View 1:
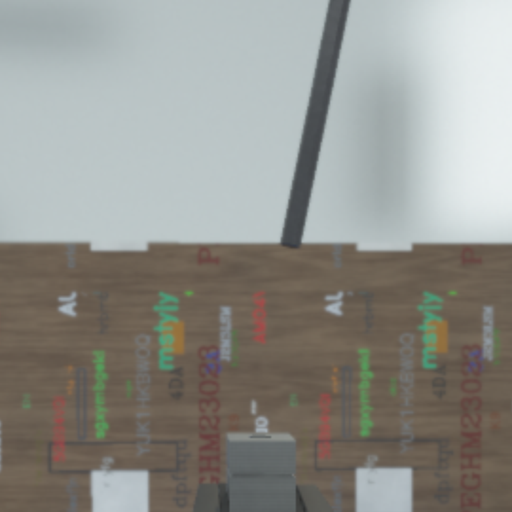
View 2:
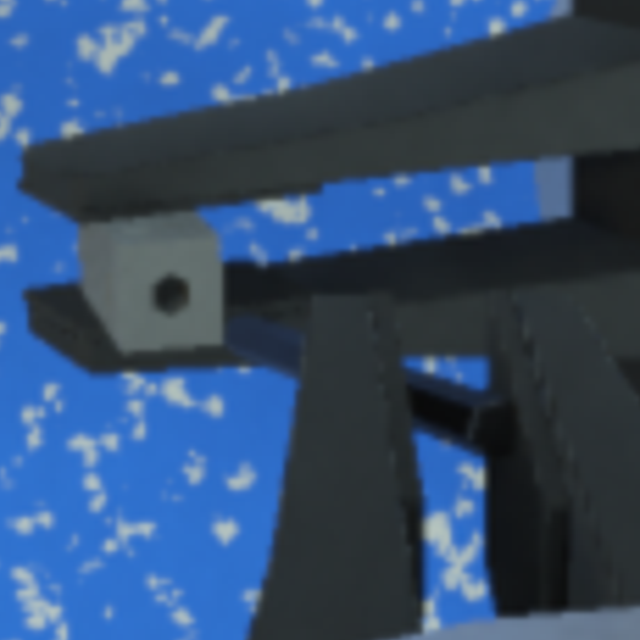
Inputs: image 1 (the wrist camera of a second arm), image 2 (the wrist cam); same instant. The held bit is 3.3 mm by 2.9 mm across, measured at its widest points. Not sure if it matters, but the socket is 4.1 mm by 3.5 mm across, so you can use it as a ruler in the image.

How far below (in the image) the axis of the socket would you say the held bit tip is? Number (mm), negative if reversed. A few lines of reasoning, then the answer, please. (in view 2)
Tip at (242, 335), socket at (171, 294)
Gap along the axis ≈ 29.5 mm
Pushed straight in, it lands at (167, 246)
Its miss has a component of 49.0 px up in the image
Scale that way ≈ 10.82 px/mm
Offset = 49.0 / 10.82 = 4.5 mm
Final answer: -4.5

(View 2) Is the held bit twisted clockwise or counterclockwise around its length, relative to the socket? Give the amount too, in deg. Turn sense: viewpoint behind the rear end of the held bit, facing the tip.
Can't tell exactly from this view: somewhere between 44° clockwise and 8° clockwise. A closer look or another angle would help.

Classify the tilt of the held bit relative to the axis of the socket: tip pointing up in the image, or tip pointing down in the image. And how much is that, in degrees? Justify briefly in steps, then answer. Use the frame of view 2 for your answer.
Tip at (242, 335)
50 mm back along its center line: (424, 402)
If it were straight, that would be at (444, 575)
The difference has a component of 168.0 px up in the image
At about 17.06 px/mm, that's 168.0 / 17.06 = 9.8 mm
Its rear end leans asin(9.8 / 50) = 11° that way, so its tip points down in the image
Final answer: 11° down

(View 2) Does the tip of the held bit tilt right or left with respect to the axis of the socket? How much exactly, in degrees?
1° right

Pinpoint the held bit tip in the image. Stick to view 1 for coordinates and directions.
(289, 246)

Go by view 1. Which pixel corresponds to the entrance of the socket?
(260, 436)

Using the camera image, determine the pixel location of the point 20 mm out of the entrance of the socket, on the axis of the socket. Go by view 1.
(260, 308)

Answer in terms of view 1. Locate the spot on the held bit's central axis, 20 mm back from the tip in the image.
(316, 117)

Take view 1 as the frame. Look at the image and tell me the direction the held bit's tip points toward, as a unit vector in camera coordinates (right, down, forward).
[-0.19, 0.98, 0.04]

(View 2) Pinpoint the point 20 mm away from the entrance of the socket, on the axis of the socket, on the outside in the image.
(219, 357)

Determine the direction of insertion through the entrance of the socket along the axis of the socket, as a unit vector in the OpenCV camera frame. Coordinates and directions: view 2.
[-0.20, -0.14, 0.97]

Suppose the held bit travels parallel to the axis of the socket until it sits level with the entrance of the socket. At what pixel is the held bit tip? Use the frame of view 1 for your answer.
(289, 436)
